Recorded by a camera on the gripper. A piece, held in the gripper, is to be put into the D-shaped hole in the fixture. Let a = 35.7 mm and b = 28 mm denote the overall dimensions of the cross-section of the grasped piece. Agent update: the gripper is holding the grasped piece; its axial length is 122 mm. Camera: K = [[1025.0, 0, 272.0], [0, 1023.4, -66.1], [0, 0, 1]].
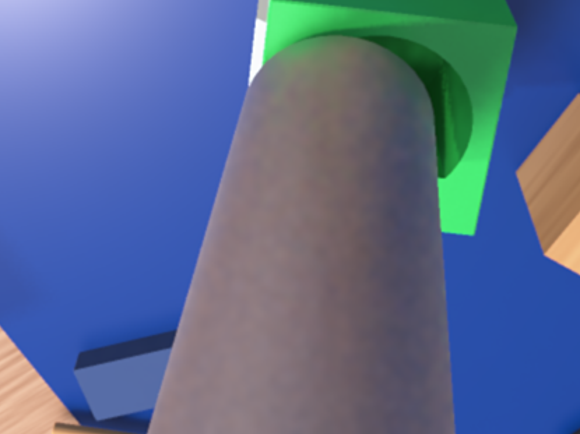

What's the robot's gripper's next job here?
Tilt the piece's rear end 4 degrees right, pivoting on its leading end. Twist it 6 degrees clockwise, as seen from its rear end. Shift the piece 7.3 mm right and 1.9 mm to the far side. Then push it straight in.
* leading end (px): (337, 122)
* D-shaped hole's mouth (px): (376, 122)
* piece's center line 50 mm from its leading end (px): (317, 301)
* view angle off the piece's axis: 30 degrees
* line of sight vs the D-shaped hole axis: 30 degrees
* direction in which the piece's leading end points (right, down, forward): [0.11, -0.33, 0.94]
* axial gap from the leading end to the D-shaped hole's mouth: 2.4 mm
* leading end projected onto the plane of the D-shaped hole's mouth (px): (336, 116)
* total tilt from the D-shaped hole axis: 4 degrees
